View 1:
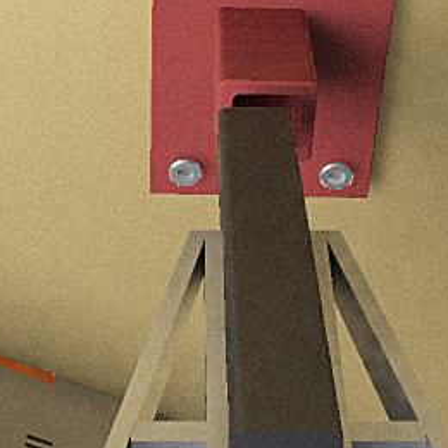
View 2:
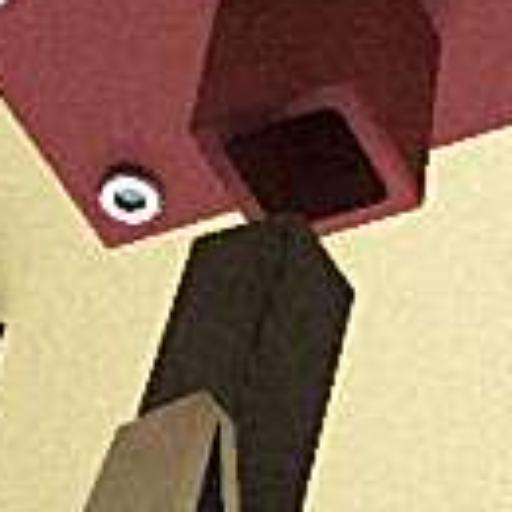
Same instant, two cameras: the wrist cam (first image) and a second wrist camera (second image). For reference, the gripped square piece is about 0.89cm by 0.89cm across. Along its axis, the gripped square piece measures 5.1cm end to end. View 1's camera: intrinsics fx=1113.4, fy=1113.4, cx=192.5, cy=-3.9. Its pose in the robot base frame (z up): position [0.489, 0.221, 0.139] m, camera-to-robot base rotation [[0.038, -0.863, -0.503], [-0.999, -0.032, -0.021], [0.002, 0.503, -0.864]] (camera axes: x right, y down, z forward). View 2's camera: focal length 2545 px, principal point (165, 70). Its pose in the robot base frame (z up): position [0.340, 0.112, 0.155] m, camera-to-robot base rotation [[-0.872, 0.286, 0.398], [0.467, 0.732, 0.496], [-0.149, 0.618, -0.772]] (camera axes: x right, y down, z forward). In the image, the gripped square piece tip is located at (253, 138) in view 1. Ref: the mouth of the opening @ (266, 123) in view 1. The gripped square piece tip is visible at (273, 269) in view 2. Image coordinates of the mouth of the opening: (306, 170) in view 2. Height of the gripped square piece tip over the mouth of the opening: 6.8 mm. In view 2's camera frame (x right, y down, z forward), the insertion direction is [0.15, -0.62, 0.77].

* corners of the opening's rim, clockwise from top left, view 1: (232, 93), (304, 95), (298, 151), (229, 150)
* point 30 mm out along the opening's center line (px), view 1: (282, 292)
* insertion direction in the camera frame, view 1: [0.00, -0.50, 0.86]
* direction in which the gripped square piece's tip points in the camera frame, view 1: [0.00, -0.42, 0.91]
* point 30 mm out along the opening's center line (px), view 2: (252, 495)
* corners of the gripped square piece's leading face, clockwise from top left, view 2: (185, 238), (299, 208), (361, 299), (249, 327)
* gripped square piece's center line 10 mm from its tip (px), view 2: (243, 377)
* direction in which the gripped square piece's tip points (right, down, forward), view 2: [0.23, -0.64, 0.73]
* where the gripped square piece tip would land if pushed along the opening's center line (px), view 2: (285, 202)
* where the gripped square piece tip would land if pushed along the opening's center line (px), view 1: (251, 105)
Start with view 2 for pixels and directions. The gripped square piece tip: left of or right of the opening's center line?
left
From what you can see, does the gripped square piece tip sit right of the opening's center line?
no
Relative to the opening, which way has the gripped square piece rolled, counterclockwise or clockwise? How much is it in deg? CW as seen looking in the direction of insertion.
counterclockwise, 1.7°
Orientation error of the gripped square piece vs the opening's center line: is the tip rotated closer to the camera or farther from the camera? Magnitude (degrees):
closer, 2.9°
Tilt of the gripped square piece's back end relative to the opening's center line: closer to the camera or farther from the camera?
farther
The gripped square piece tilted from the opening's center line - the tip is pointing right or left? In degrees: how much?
right, 4.4°
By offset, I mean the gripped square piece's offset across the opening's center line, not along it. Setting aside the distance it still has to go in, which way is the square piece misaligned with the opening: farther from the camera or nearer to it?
Farther
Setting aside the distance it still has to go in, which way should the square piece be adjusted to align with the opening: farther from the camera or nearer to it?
Nearer
